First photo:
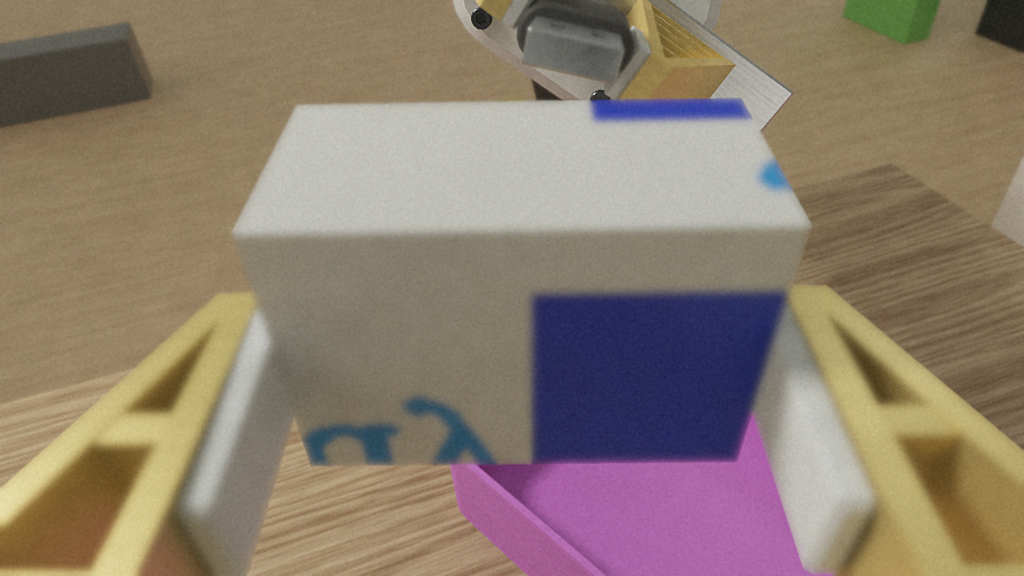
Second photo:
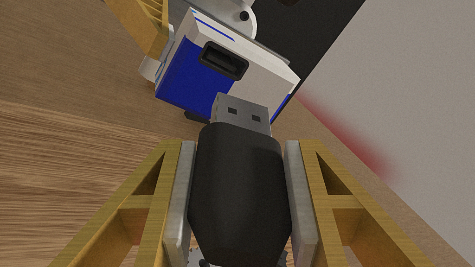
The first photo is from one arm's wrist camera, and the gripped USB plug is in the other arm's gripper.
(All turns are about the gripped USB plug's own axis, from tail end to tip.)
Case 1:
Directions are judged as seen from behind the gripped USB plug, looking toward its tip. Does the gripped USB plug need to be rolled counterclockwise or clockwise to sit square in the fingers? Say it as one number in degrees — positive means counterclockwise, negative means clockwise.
21
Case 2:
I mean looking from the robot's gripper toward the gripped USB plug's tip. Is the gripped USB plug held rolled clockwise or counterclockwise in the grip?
Clockwise
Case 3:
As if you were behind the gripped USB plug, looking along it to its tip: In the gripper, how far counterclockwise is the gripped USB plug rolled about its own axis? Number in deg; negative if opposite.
-21
